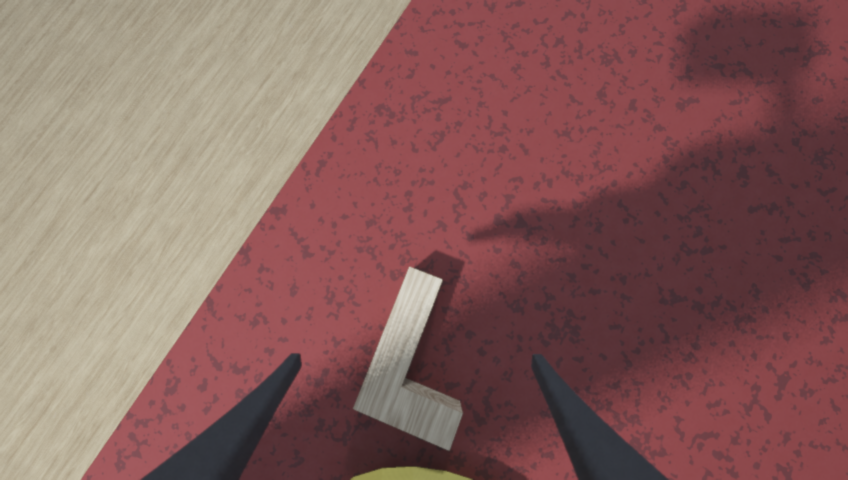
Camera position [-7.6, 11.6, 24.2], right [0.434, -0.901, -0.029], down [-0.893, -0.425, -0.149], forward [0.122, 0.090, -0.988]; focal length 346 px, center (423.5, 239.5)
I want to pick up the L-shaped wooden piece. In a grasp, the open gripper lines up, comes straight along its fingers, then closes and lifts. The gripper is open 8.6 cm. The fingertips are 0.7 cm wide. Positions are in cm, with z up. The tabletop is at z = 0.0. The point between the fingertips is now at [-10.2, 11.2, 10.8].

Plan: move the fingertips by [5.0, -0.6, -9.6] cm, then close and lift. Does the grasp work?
No.
